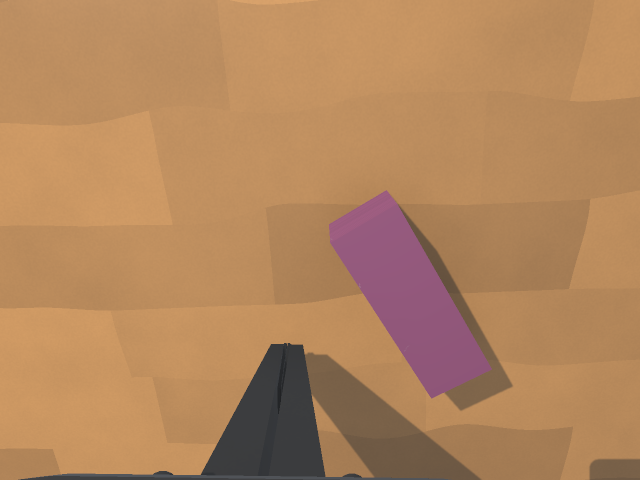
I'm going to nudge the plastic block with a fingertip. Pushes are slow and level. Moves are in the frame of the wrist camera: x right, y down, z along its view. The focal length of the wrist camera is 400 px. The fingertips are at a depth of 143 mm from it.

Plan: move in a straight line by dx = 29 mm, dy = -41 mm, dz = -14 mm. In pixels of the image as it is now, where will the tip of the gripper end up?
(372, 239)

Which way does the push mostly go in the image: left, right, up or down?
up

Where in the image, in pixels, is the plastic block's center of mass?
(409, 295)

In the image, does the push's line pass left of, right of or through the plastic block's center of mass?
Left of it

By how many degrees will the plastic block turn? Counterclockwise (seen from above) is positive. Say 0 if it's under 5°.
-26

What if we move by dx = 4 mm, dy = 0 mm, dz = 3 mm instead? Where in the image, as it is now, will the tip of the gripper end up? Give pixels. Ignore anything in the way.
(299, 352)

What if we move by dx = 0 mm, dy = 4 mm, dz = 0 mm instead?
(287, 365)
